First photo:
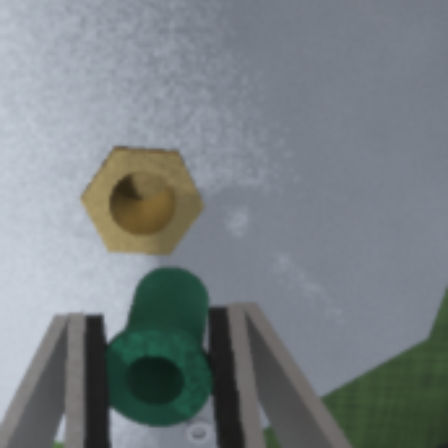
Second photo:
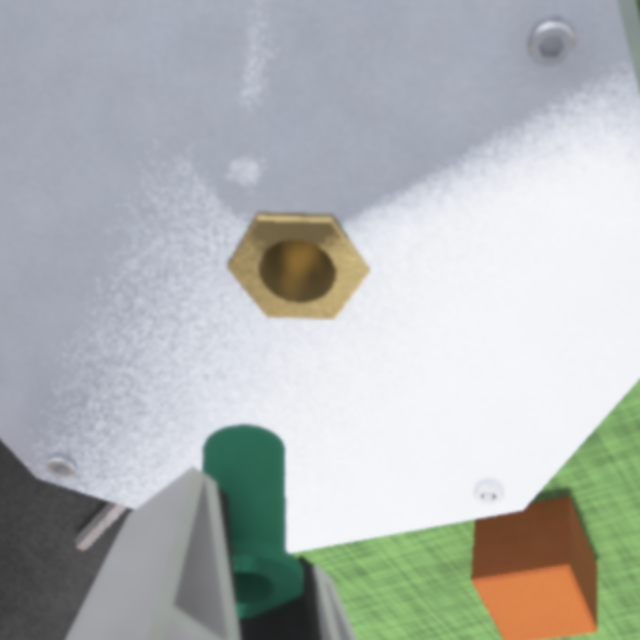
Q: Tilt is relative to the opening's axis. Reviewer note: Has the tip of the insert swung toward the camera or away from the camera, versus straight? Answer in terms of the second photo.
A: The tip has swung 3° toward the camera.

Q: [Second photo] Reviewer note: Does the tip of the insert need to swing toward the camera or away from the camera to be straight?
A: The tip needs to swing 3° away from the camera.

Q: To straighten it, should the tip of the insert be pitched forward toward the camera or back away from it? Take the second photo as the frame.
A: The tip should be pitched back away from the camera.

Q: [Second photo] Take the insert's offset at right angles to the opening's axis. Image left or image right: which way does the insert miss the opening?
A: Image left

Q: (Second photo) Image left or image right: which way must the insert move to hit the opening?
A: Image right

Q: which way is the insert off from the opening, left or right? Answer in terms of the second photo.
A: left

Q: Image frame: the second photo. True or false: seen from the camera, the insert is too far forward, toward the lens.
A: True

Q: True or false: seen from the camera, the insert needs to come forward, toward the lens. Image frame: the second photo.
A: False

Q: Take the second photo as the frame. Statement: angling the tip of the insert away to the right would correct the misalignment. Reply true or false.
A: true

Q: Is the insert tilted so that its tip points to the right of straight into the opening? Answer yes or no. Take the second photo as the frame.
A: no
